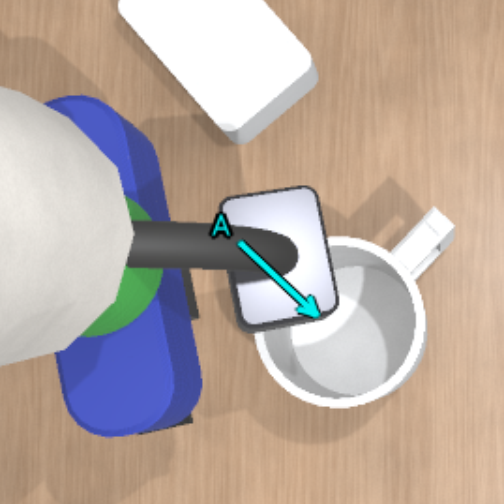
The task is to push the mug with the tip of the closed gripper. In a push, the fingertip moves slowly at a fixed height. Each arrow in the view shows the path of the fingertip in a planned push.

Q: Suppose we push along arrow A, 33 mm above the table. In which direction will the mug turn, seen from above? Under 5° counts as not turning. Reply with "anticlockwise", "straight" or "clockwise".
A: anticlockwise
